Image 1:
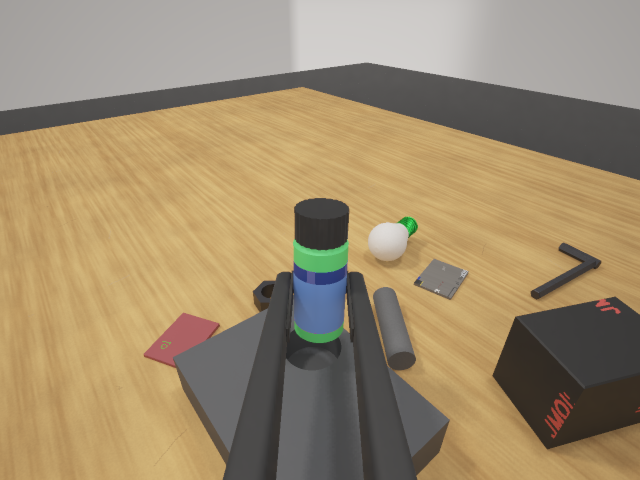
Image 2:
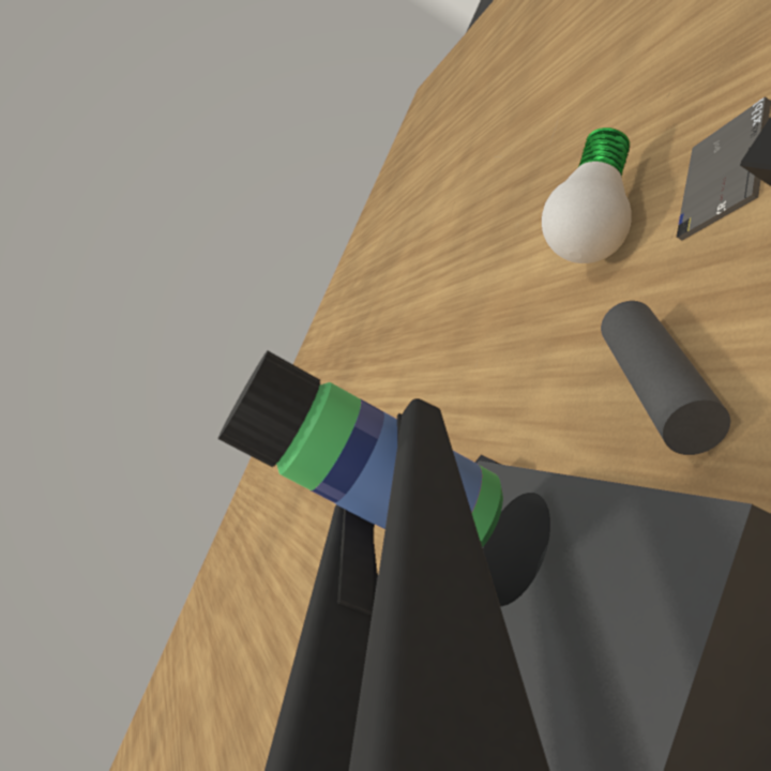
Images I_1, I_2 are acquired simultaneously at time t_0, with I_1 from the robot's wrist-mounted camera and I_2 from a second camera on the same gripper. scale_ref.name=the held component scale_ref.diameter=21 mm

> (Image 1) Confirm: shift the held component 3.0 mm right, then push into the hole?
No. That move goes the wrong way. Tilt the held component's tail end 6° to the near side, pivoting on its leading end. Shift the held component 3.0 mm left. Then guide it straight in.
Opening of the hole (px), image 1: (312, 346)
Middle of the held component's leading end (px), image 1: (318, 329)
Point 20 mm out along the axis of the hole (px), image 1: (311, 313)
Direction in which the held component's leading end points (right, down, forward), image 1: [-0.02, 0.89, 0.46]
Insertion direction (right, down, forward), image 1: [0.00, 0.84, 0.55]
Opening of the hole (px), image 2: (512, 548)
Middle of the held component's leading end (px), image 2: (479, 521)
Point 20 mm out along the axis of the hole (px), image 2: (435, 514)
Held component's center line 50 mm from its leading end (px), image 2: (271, 409)
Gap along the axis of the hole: 10.8 mm
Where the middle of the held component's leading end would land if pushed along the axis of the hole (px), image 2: (521, 540)
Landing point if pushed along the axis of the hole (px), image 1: (318, 346)
